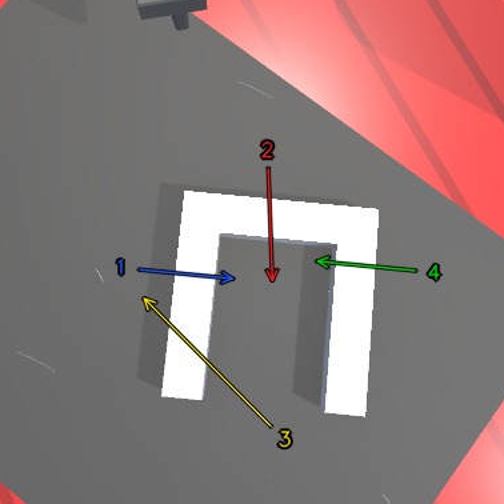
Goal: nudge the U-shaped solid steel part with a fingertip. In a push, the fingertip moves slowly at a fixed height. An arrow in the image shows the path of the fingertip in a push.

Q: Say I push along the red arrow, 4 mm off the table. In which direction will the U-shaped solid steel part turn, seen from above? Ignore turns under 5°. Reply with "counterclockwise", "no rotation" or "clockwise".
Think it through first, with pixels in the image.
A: The push goes from (268, 168) to (272, 280).
In the image, it goes mostly down.
The center of mass is at (273, 282).
The push's line passes through the center of mass.
Pushing down, through the center of mass, slides it with almost no turn.
Answer: no rotation
